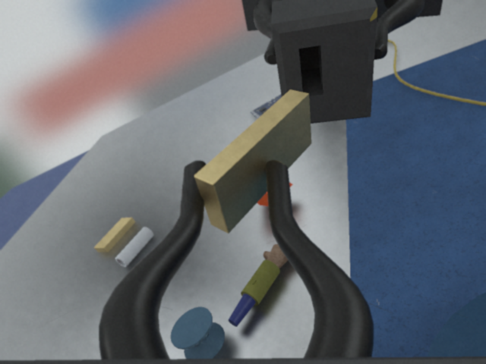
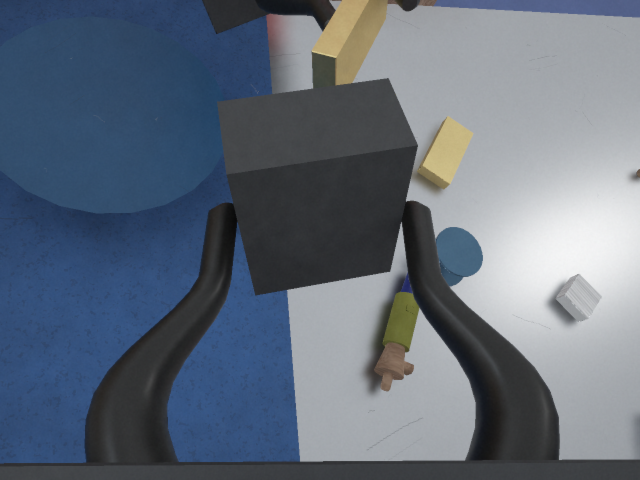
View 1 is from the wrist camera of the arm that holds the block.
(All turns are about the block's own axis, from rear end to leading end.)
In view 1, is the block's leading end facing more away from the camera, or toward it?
away
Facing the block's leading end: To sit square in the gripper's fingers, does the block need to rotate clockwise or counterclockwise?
counterclockwise
